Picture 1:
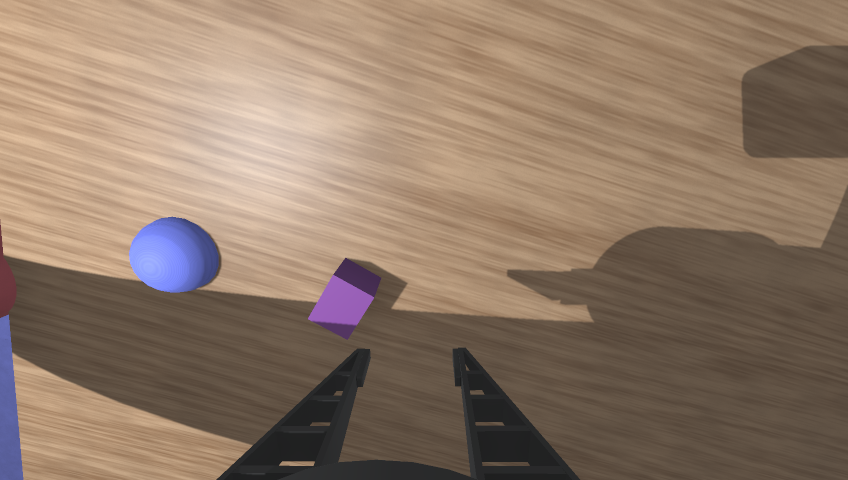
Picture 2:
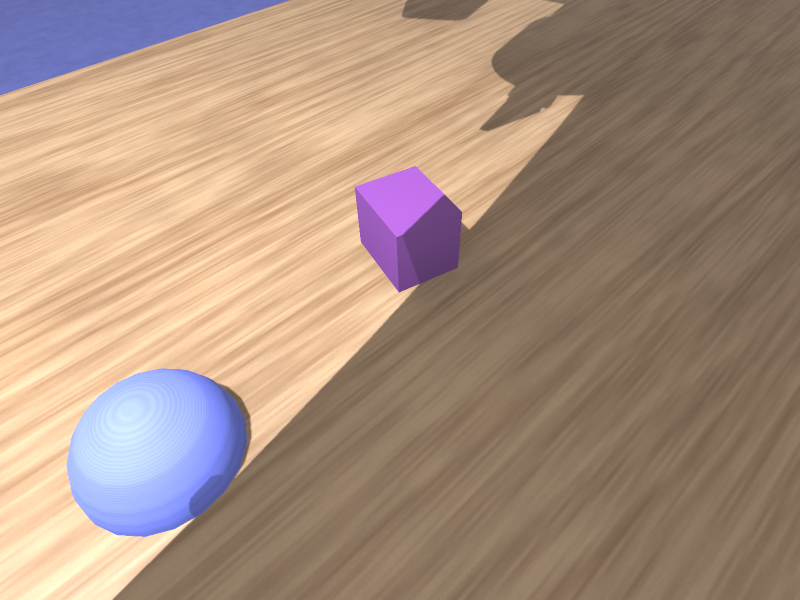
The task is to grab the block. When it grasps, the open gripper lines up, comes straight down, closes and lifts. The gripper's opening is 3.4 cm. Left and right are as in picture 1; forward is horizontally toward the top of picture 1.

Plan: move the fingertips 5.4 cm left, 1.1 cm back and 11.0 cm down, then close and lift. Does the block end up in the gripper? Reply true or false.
false

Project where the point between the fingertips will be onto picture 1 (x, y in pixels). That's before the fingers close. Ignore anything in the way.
[347, 272]
